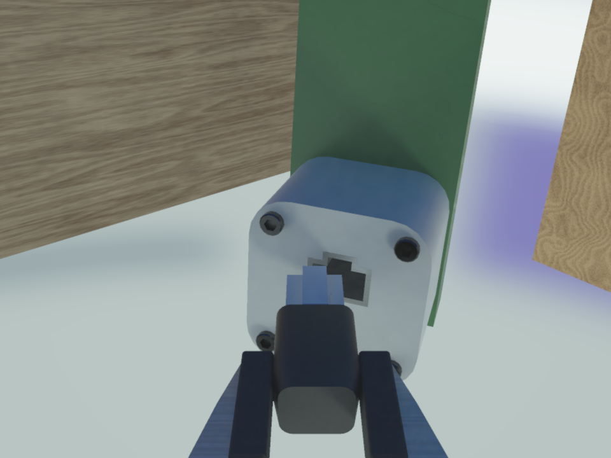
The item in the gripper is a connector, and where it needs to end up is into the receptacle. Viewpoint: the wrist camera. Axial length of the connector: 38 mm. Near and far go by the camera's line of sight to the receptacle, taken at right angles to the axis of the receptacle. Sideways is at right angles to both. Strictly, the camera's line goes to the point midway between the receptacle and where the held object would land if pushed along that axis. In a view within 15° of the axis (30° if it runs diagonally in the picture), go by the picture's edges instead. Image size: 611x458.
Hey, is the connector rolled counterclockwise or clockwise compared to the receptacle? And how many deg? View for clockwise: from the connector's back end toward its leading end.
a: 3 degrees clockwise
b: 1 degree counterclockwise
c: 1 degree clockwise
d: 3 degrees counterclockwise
d
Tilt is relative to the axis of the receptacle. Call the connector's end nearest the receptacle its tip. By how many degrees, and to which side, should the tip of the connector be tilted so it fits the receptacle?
17° to the right
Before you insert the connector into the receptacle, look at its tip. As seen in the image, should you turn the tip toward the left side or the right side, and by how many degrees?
The right side, 17 degrees
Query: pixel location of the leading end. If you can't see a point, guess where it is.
(314, 287)
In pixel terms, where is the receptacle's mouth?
(337, 282)
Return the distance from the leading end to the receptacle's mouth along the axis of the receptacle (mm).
4.2 mm
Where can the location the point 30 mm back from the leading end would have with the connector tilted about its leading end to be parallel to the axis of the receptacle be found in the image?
(265, 368)
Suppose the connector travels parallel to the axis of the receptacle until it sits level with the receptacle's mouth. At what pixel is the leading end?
(319, 278)
